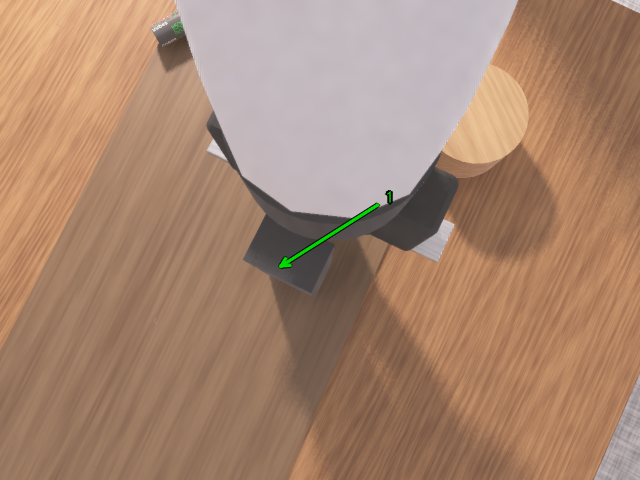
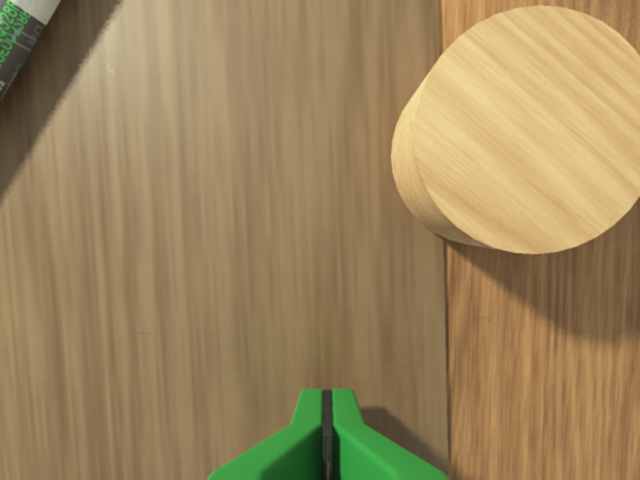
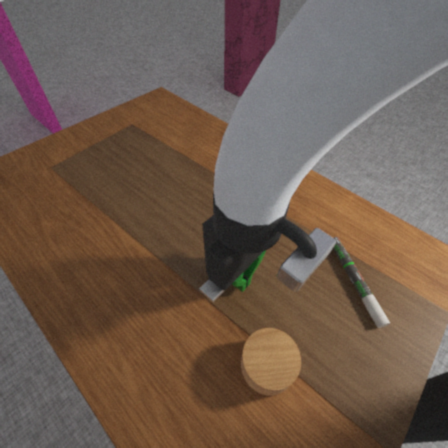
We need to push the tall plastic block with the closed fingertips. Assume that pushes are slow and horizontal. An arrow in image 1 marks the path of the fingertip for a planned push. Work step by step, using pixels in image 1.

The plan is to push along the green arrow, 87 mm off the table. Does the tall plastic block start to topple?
Center of mass: (295, 263)
Path: (377, 204) to (281, 266)
The push is 87 mm up, and the edge of the base is 14 mm past the center of mass.
Tipping takes table friction over about 0.2, and most tables have more.
Answer: Yes.
